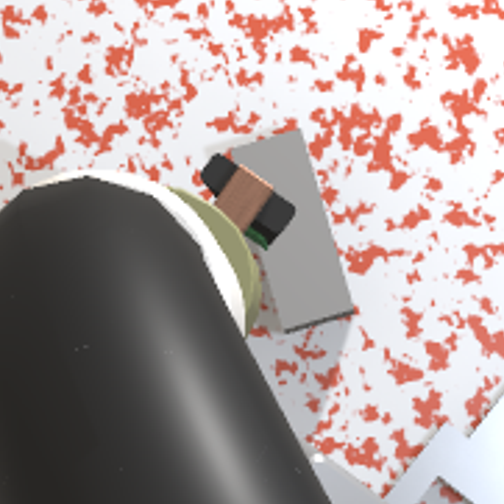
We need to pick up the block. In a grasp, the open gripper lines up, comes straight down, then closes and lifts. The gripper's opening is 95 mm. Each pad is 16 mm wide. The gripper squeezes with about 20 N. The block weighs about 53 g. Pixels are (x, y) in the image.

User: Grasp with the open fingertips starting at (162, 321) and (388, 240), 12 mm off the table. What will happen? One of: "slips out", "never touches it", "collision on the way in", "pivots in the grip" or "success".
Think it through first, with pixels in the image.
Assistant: Way in: clear.
The fingers overlap it by 16 mm from their tips.
Width at the pads: 31 mm
Once gripped, the pads press on it about 5° from head-on.
Weight: about 53 g
Center of mass: (293, 233), 15 mm horizontally from the middle of where it's gripped
The pads can hold that.
Answer: success
